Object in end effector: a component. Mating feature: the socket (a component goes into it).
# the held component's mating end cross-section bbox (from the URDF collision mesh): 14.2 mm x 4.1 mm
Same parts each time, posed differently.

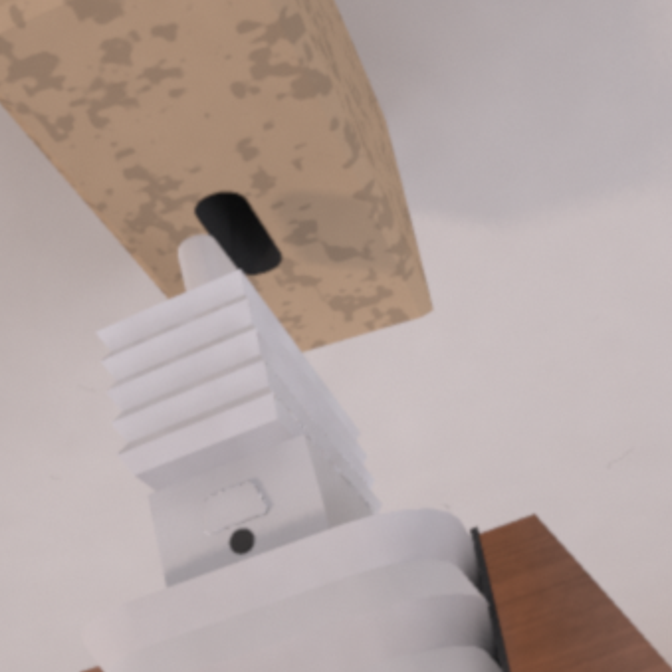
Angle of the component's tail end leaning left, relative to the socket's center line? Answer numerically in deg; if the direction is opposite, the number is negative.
-6

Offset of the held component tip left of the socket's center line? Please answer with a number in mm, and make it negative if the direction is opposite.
3.1

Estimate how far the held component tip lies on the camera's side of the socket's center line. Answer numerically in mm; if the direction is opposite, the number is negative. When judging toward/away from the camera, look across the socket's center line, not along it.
3.5

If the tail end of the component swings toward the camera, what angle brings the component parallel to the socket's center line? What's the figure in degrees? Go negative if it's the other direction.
0

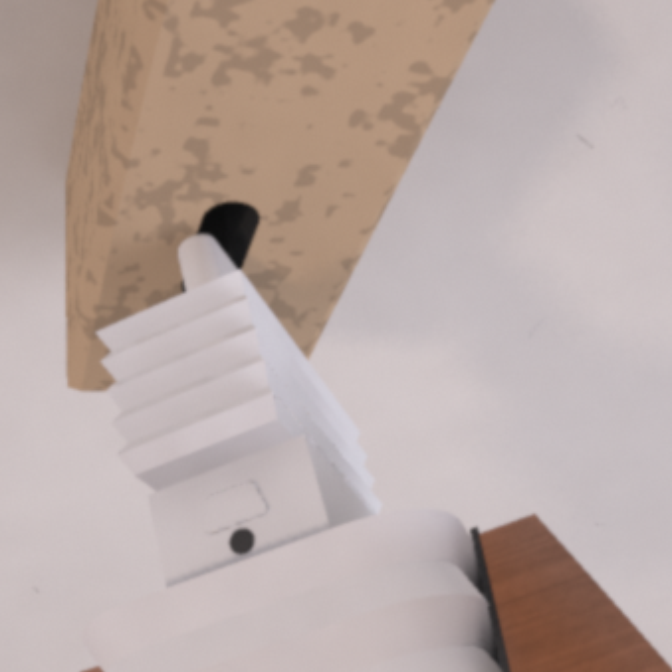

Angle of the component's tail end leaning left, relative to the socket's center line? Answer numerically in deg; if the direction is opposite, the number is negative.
-6

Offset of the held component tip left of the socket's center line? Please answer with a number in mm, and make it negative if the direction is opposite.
0.5

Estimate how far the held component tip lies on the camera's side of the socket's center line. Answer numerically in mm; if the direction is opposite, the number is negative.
-1.8

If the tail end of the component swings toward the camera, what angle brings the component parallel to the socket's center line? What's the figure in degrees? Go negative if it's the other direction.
2

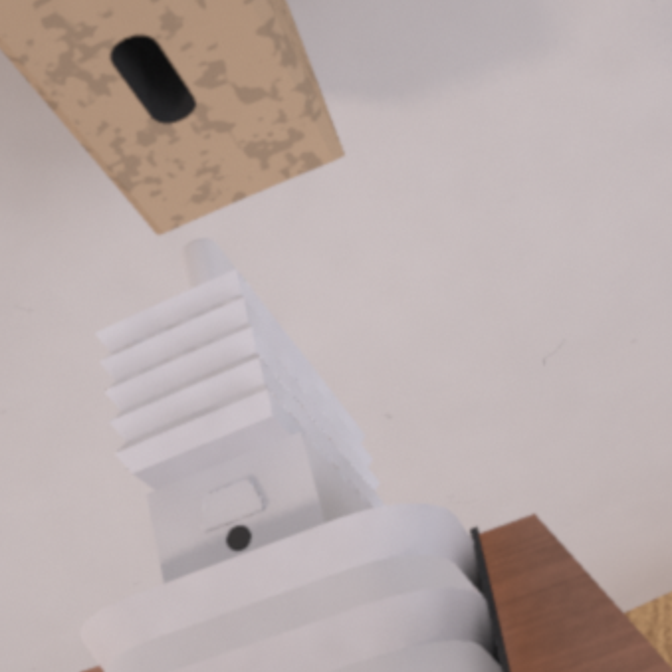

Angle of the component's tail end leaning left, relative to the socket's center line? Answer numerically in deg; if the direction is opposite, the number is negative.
0

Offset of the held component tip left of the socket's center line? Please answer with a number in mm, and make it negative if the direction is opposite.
-2.0

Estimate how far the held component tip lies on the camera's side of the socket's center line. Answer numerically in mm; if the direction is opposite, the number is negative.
-3.1

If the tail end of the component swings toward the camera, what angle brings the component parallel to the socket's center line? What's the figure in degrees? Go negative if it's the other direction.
-1

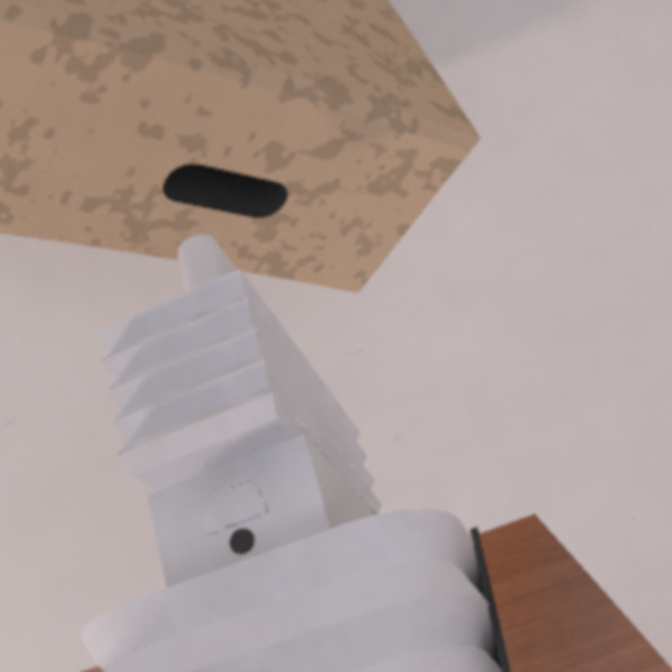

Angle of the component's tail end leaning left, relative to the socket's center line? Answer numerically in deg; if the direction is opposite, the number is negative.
4

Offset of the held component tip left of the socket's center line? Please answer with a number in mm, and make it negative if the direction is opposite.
4.1

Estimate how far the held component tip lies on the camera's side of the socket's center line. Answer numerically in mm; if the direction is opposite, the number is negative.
3.2

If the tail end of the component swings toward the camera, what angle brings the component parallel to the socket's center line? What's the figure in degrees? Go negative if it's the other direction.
5

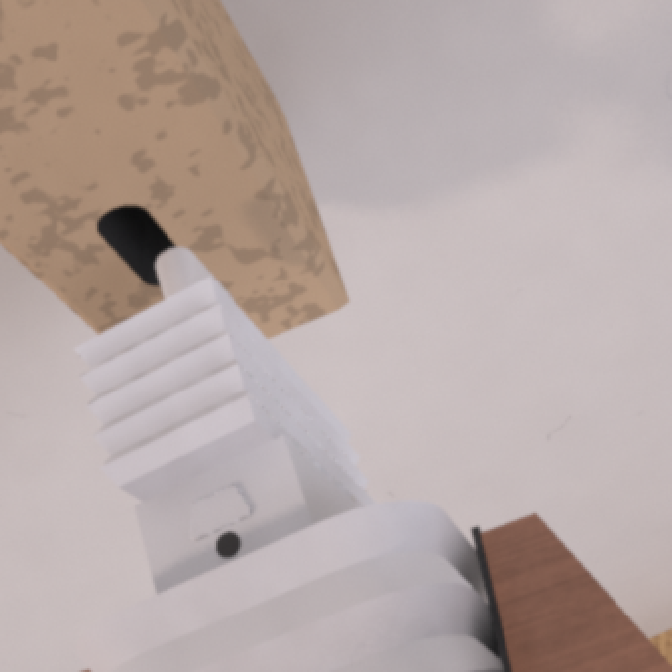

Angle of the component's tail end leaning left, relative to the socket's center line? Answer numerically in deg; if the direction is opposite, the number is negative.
-2

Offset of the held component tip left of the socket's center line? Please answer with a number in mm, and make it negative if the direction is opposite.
-4.5

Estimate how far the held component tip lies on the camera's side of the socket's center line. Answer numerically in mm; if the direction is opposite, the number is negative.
1.4

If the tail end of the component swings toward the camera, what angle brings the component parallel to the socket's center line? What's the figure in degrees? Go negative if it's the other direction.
-1

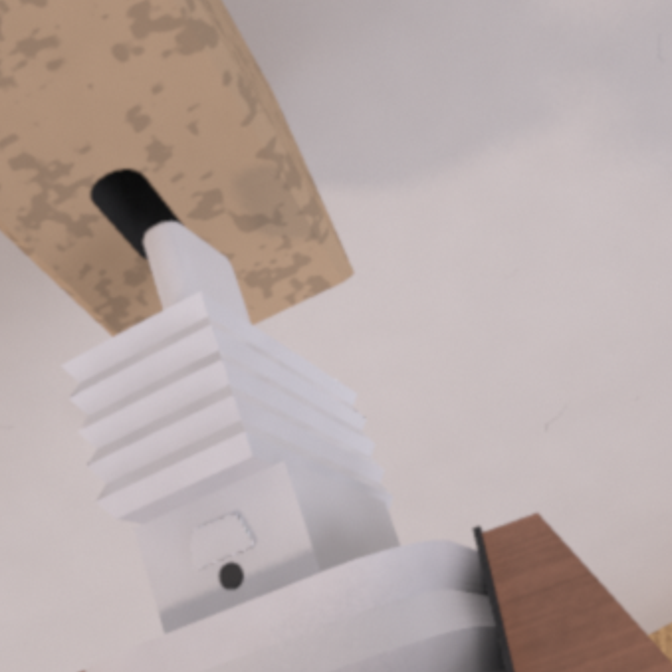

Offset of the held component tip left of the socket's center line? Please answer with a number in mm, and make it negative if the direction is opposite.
-3.5

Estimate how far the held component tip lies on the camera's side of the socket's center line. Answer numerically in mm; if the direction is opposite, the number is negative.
0.7

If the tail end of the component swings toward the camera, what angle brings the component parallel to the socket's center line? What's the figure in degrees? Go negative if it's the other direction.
10

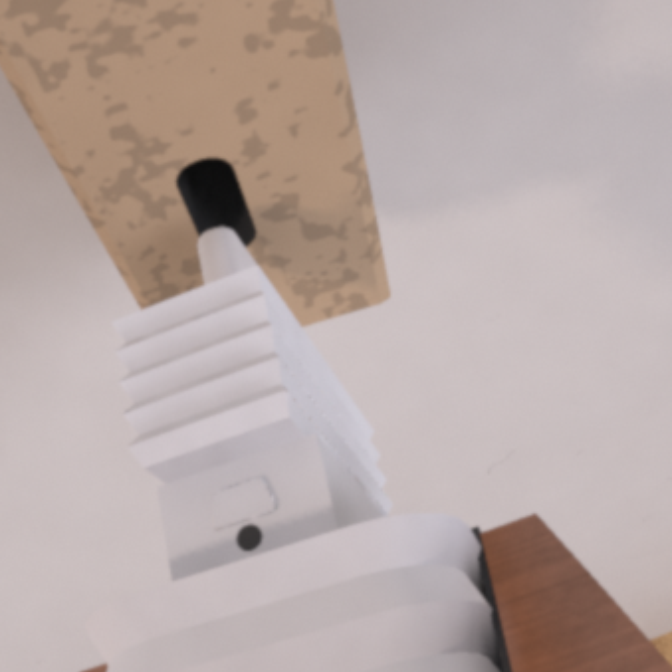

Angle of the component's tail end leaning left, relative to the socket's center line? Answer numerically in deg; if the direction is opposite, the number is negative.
2

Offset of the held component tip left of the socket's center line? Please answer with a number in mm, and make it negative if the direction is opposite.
-0.3

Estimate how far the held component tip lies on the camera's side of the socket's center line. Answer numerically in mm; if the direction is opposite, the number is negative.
-4.4

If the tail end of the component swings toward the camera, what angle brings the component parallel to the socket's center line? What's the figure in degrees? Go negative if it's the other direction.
0

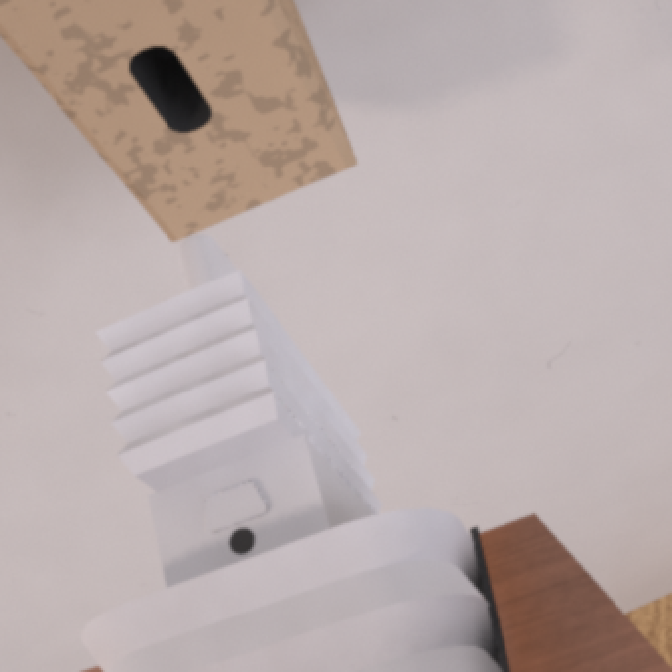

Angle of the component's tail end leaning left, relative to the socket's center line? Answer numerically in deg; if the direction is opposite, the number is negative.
0

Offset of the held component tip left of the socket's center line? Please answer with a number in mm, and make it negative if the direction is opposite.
0.0

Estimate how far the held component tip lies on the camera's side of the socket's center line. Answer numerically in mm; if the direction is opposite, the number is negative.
0.0

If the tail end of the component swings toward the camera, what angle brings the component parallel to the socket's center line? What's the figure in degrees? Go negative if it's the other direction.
0
